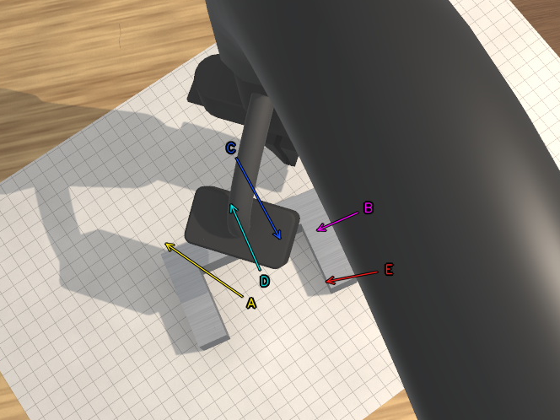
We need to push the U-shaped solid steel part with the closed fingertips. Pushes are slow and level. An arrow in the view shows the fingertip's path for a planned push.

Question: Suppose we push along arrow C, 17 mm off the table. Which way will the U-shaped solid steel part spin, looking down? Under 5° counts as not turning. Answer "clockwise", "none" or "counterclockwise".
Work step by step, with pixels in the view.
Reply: The push goes from (236, 158) to (279, 238).
In the view, it goes mostly down.
The center of mass is at (255, 257).
The push's line passes right of the center of mass.
Pushing down, right of the center of mass, turns it clockwise.
Answer: clockwise
